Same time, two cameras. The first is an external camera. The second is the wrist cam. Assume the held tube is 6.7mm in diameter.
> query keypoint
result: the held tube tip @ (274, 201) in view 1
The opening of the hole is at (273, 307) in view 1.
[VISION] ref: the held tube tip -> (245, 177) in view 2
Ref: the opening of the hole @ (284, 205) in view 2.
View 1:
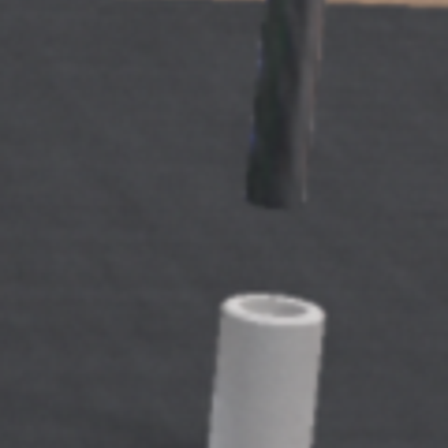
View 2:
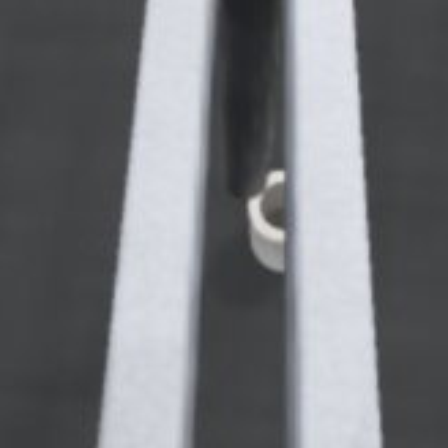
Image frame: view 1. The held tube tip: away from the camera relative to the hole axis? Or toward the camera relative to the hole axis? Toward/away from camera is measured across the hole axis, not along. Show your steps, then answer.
View 1: bottom at (274, 201), hole at (273, 307)
View 2: bottom at (245, 177), hole at (284, 205)
Let g be the gap along the axis, d the offset away from view 1's camera, and s the offset to the right in view 1
s ≈ -1.0 mm
In view 1 it looks 11.7 mm out along the axis: 0.97 g + 0.25 d = 11.7
In view 2 it looks -5.6 mm across the axis (right is positive): -0.92 d + 0.4 s = -5.6
Solving: g = 10.6 mm, d = 5.7 mm
So: away
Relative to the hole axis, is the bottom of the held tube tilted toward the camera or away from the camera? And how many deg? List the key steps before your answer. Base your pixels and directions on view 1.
If it were straight, the held tube would be seen about 77° from end-on
It's seen about 75° from end-on
Its rear end leans 77 - 75 = 2° toward the camera, so its bottom points away from the camera
So: 2° away
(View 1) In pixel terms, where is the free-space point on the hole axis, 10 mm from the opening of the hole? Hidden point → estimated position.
(282, 219)
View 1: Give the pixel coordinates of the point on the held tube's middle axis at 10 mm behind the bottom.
(283, 113)
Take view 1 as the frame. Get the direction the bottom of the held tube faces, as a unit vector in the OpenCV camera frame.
[-0.07, 0.95, 0.32]
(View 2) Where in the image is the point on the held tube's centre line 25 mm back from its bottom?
(247, 124)
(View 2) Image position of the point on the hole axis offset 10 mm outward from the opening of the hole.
(283, 186)
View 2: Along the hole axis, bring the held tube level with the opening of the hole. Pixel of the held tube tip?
(247, 197)
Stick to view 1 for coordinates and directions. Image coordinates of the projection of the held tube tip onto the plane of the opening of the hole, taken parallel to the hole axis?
(265, 294)
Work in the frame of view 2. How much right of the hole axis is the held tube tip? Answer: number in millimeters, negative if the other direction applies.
-5.5
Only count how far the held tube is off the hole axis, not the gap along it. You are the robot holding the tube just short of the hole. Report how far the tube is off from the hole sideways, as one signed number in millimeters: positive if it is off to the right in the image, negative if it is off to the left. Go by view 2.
-5.5 mm
